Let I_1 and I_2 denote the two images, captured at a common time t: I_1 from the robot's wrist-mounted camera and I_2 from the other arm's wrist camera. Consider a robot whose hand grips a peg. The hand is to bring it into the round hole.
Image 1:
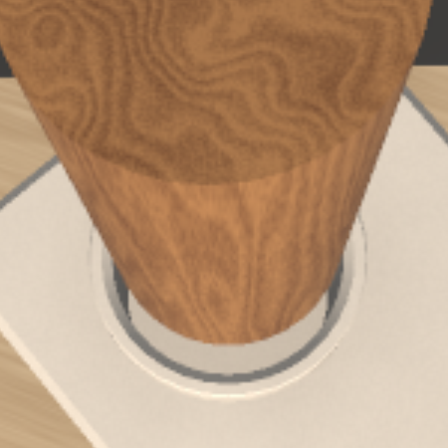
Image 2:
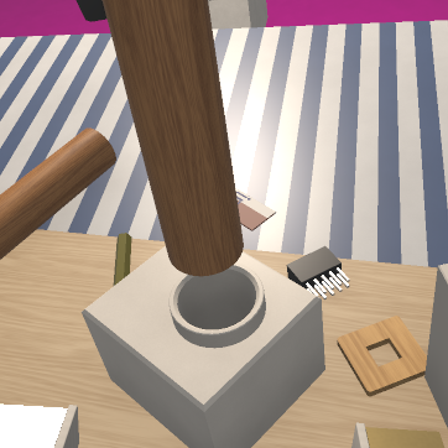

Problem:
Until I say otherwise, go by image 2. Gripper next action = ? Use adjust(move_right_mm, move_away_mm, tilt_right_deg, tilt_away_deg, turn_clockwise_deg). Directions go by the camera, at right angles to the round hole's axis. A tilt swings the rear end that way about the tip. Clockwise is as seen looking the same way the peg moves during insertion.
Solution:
adjust(0.0, -0.4, -1, 0, 0)
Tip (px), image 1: (227,230)
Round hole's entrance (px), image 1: (227,256)
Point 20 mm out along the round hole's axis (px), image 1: (227,238)
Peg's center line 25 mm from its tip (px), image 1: (225,200)
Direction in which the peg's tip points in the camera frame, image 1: [0.04, 0.18, 0.98]
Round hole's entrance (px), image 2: (216,295)
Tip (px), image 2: (205,247)
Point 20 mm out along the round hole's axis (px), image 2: (209,265)
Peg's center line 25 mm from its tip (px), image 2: (196,203)
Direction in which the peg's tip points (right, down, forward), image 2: [0.11, 0.71, 0.69]
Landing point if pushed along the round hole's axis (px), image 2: (216,295)
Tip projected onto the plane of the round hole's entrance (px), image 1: (227,259)
